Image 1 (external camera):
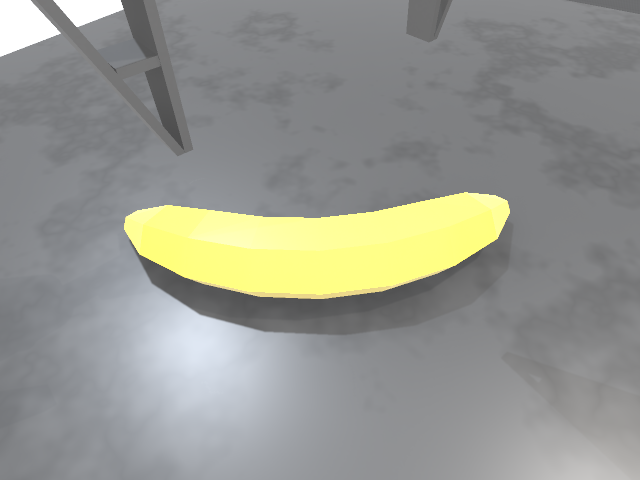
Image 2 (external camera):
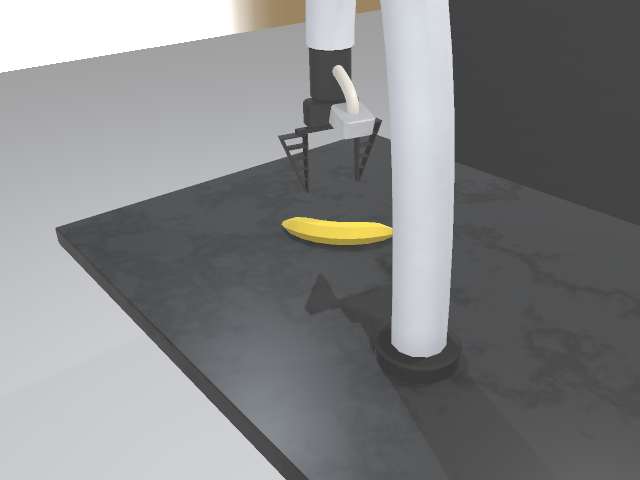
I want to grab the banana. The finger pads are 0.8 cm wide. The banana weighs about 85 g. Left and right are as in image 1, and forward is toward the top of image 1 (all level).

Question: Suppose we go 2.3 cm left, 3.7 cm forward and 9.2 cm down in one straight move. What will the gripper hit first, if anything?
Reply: The banana
